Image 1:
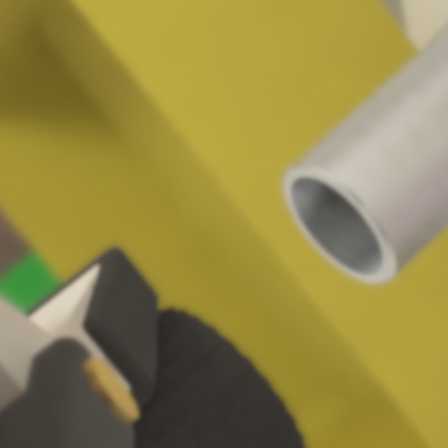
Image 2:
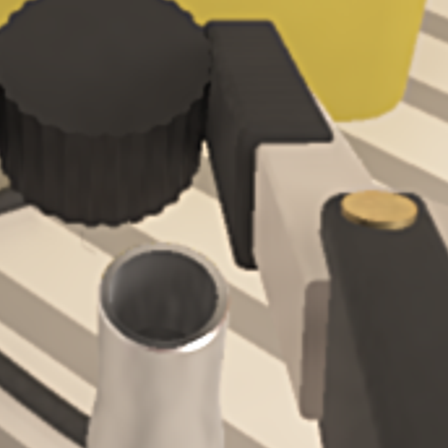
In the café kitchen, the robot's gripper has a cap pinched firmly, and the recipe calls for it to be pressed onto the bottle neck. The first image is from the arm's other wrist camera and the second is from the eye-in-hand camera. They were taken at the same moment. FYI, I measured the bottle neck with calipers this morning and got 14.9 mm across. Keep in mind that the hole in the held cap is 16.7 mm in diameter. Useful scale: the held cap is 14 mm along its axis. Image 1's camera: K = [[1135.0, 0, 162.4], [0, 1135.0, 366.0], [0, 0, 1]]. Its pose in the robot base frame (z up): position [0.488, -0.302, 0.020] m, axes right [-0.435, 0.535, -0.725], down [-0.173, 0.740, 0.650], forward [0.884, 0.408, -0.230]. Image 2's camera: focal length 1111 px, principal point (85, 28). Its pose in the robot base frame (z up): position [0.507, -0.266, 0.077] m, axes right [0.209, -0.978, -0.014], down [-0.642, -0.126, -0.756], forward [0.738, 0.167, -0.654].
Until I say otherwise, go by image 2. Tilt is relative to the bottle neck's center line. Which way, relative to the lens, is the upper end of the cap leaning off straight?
Toward the lens

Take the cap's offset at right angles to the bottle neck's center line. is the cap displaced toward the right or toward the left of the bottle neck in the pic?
toward the left

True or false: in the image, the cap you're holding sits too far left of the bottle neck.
True

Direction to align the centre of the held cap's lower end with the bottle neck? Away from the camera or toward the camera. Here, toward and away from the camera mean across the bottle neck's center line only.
toward

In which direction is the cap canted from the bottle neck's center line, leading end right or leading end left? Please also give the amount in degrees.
left, 2 degrees

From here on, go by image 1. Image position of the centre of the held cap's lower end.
(230, 390)

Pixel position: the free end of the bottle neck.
(336, 226)

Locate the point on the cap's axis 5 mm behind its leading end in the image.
(195, 422)

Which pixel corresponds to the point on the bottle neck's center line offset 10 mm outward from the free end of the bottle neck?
(264, 291)

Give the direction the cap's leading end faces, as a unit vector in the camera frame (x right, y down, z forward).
[0.73, -0.63, 0.28]

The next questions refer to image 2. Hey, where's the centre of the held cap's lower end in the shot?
(99, 144)

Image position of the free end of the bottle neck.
(163, 293)

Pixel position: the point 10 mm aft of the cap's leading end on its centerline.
(101, 79)

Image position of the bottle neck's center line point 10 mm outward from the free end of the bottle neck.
(166, 237)

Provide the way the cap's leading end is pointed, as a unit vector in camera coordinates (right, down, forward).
[-0.01, 0.73, 0.69]

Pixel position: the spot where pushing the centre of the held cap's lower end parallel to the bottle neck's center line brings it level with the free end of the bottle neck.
(100, 244)

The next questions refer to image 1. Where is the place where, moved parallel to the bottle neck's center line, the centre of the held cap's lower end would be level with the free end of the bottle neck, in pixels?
(344, 285)

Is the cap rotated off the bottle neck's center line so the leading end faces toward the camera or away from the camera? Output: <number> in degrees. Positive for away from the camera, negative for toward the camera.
3

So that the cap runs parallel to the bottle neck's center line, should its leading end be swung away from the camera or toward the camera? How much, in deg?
toward, 3 degrees
